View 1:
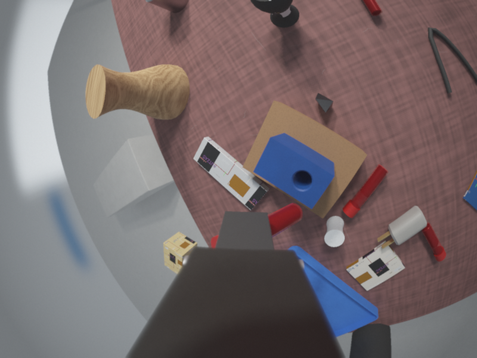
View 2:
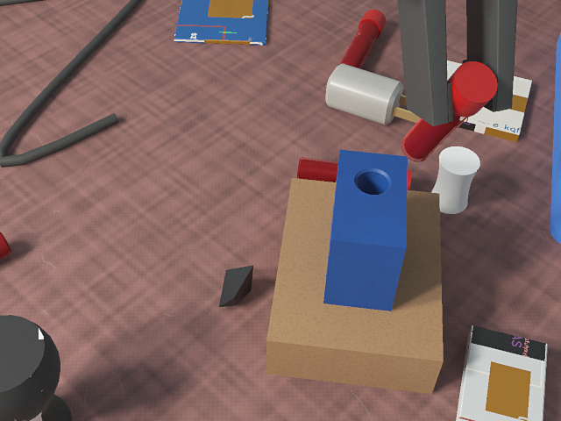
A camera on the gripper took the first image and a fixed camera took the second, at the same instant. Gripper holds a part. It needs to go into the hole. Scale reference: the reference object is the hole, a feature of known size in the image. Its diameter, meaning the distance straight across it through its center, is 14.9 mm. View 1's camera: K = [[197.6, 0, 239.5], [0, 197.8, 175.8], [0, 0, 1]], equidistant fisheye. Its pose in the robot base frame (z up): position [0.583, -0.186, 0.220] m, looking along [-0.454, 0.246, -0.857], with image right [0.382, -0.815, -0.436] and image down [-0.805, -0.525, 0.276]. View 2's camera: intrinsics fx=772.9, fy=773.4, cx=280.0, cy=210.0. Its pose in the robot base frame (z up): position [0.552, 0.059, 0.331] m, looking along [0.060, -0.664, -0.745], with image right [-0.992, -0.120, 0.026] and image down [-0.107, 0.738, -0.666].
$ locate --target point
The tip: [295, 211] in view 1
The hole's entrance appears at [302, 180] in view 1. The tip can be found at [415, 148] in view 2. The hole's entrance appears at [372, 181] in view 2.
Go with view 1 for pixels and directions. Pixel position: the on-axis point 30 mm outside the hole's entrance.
[294, 195]

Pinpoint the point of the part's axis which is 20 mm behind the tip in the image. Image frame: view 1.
[277, 222]

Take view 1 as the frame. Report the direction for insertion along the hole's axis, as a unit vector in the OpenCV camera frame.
[0.44, -0.28, 0.86]

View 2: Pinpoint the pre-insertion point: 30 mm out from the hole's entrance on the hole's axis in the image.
[380, 132]

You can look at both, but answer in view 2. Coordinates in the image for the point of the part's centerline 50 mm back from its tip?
[459, 99]

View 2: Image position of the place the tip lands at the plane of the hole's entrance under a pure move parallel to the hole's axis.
[410, 173]

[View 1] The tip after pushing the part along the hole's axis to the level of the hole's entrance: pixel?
[299, 203]

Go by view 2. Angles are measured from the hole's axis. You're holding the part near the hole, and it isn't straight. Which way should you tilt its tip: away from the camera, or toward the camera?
toward

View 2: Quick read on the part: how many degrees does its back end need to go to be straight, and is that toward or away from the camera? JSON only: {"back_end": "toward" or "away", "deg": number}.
{"back_end": "away", "deg": 21}

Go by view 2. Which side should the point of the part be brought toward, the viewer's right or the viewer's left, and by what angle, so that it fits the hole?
The viewer's right, 14°

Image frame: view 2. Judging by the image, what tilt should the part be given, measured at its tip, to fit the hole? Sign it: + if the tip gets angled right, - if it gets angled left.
14°

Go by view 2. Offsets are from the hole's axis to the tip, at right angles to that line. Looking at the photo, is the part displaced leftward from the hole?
No

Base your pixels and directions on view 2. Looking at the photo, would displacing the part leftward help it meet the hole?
Yes

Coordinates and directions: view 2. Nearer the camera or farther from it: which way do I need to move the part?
Nearer the camera.

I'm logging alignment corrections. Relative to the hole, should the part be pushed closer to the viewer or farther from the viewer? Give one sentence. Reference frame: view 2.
It should be pushed closer to the viewer.

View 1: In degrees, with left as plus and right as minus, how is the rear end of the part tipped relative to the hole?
+24°

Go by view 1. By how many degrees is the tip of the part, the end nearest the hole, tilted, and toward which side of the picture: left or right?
24° to the right
